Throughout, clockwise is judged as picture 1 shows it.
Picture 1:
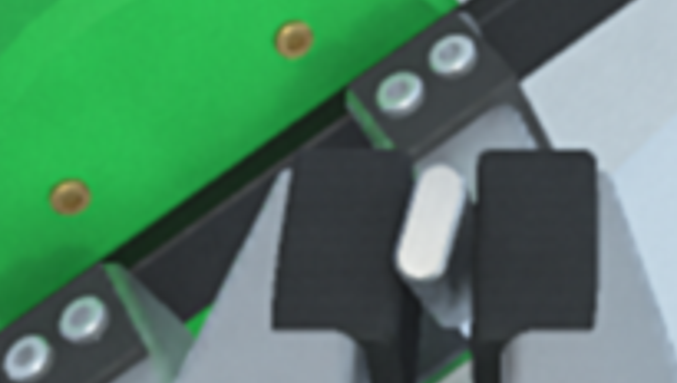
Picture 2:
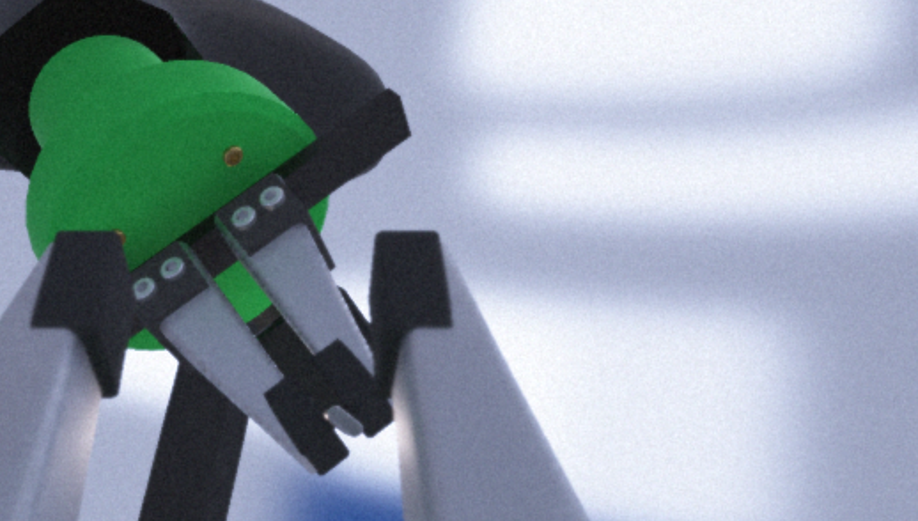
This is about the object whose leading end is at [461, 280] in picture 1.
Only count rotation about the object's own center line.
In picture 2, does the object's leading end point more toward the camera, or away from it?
Toward
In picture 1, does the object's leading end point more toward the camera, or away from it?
Away
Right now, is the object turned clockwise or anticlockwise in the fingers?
Clockwise
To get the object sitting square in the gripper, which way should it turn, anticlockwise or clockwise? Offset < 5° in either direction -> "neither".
Anticlockwise
